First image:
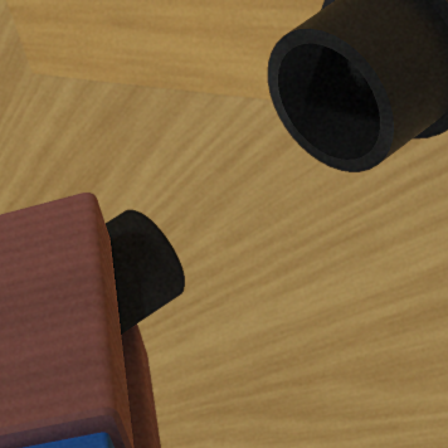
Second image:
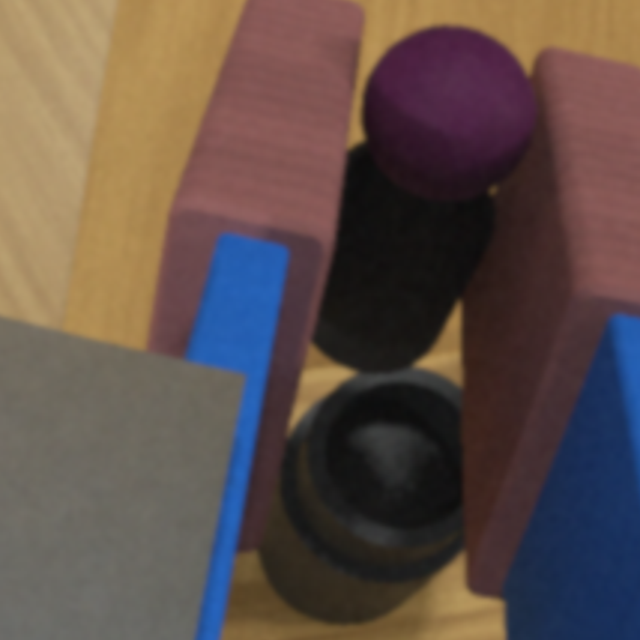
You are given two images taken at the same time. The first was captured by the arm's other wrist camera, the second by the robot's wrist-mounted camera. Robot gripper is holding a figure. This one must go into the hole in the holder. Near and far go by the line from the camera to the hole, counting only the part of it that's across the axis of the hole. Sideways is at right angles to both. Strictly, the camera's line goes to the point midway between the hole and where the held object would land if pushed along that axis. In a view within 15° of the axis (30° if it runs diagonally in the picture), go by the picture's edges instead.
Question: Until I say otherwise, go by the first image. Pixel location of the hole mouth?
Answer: [326, 103]
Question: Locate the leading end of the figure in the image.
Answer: [155, 251]
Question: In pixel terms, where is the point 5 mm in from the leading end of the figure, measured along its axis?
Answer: [126, 270]
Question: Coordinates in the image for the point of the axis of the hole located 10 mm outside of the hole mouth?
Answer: [271, 142]
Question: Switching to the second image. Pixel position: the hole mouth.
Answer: [402, 454]
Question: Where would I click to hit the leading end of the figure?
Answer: [370, 306]
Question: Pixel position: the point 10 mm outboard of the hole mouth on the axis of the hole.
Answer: [419, 430]
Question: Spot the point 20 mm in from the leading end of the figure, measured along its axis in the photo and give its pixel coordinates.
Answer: [412, 203]
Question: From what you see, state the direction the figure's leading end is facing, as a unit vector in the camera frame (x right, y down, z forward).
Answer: [-0.21, 0.59, 0.78]
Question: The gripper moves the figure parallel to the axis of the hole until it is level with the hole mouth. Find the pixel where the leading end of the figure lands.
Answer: [333, 395]
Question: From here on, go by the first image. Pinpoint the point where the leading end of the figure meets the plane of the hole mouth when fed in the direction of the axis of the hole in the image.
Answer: [301, 144]
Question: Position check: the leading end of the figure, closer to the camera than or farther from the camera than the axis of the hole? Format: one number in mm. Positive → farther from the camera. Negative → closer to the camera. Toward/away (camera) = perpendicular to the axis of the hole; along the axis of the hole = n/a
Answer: 10
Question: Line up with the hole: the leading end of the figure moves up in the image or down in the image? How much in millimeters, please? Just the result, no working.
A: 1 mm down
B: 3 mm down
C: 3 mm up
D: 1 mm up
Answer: C
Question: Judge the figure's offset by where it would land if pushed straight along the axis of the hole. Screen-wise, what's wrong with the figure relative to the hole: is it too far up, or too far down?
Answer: It's too far down on the screen.
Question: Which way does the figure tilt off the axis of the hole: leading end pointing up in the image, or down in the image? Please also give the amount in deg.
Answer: 3° down
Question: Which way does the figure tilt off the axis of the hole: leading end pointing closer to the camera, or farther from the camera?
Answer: Closer
